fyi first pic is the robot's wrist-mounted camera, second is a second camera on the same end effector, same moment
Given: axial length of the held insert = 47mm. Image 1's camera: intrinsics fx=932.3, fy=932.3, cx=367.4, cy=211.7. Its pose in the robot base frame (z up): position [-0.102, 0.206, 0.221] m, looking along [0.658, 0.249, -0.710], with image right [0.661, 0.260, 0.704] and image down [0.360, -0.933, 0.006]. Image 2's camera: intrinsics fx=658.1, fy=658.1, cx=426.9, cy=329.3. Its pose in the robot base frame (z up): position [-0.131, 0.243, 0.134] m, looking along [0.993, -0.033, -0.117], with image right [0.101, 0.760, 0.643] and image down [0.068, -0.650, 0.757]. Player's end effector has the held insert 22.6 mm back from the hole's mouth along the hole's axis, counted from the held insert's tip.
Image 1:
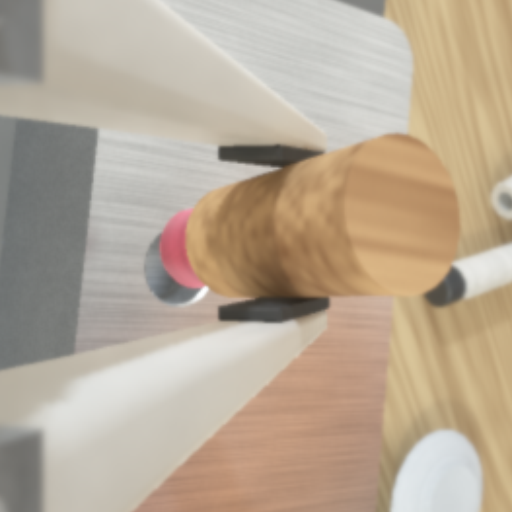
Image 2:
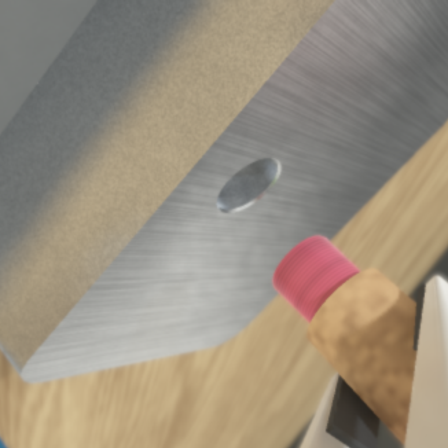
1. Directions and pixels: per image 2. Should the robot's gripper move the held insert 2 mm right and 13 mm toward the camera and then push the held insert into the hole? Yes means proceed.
No. That move goes the wrong way. Swing the held insert's back end 6° left and 5° away from the camera, pivoting on its tip. Move the held insert 2 mm right and 13 mm away from the camera. Then guide it straight in.
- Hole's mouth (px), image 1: [180, 265]
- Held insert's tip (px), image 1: [192, 248]
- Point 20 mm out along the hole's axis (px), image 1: [246, 271]
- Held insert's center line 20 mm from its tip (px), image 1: [269, 236]
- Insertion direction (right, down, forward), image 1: [-0.70, -0.01, 0.71]
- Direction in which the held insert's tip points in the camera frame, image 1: [-0.68, 0.12, 0.72]
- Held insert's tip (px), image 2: [299, 262]
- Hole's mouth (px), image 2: [249, 186]
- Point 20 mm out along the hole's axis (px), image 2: [312, 261]
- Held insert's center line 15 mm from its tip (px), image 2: [359, 320]
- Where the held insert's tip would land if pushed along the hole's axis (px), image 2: [219, 166]
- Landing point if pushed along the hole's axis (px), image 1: [119, 244]
